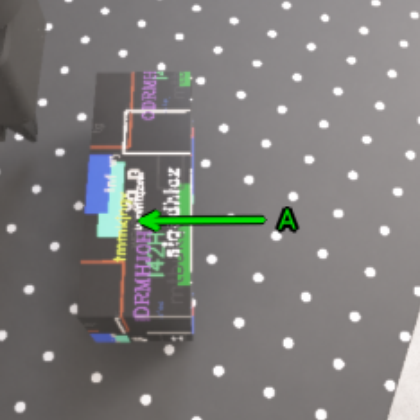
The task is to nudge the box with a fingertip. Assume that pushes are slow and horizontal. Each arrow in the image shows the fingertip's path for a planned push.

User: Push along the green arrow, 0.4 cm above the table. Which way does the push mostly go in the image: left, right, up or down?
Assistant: left

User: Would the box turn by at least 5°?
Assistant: No.
